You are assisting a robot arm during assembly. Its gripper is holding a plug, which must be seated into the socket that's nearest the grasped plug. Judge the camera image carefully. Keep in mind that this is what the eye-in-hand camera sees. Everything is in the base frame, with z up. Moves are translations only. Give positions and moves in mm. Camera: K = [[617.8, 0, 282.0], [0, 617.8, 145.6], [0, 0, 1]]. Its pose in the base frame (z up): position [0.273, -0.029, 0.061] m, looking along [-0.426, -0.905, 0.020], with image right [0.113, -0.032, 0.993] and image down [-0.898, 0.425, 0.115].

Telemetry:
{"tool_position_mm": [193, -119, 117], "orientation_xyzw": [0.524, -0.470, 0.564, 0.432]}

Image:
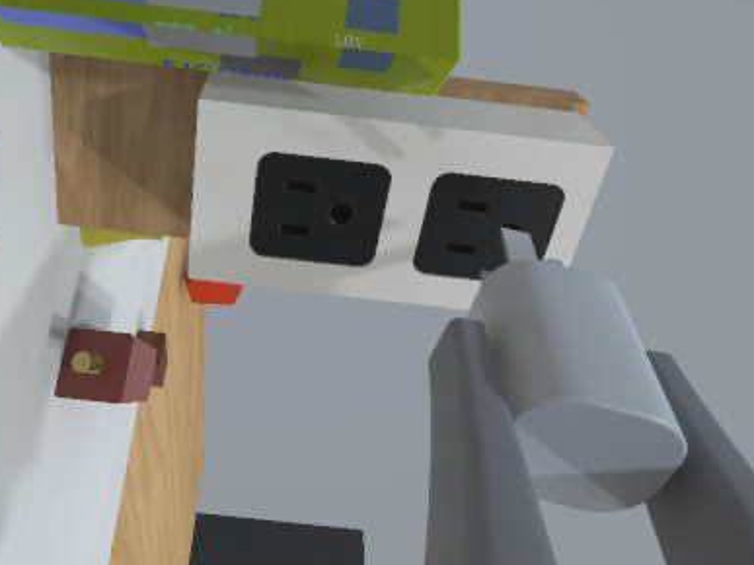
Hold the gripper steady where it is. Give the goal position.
[193, -119, 117]
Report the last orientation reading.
[0.524, -0.470, 0.564, 0.432]
